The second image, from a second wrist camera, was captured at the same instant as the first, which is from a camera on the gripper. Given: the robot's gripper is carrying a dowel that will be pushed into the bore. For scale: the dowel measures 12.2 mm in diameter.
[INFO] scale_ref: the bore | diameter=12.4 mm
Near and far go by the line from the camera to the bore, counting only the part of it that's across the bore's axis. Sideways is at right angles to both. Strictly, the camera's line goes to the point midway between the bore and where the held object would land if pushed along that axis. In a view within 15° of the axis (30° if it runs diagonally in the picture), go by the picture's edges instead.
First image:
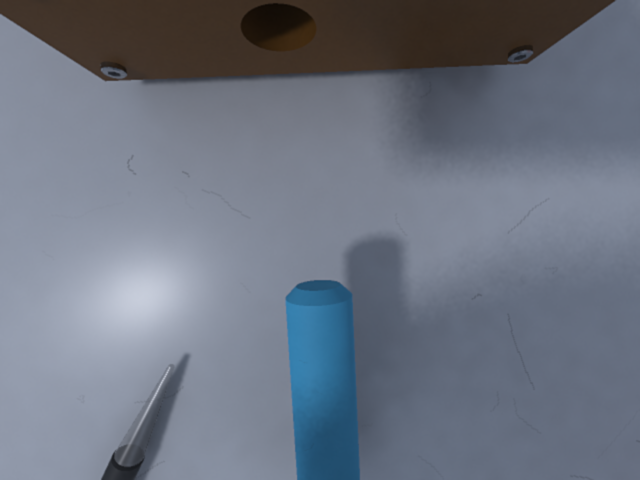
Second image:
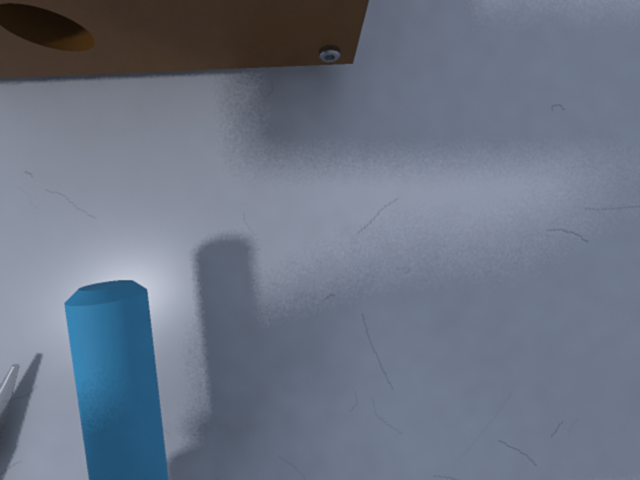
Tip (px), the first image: (318, 284)
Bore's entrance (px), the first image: (279, 30)
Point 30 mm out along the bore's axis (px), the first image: (290, 211)
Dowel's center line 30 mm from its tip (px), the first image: (326, 437)
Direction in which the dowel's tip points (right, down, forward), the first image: [-0.05, -0.99, -0.10]
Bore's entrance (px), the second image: (47, 30)
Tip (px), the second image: (107, 284)
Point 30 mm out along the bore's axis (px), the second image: (72, 211)
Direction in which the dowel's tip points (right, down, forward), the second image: [-0.05, -0.99, -0.10]
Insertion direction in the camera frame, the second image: [-0.05, -0.99, -0.10]
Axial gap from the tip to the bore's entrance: 43.5 mm
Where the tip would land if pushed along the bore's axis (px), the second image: (75, 30)
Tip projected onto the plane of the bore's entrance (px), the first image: (304, 30)
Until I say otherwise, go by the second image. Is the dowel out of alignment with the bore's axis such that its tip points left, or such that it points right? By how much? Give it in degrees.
0°
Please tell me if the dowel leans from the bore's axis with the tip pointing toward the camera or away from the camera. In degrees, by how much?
0°
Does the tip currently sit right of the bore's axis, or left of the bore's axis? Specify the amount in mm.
Right, 3.6 mm
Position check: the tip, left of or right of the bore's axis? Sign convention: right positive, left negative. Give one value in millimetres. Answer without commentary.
3.6
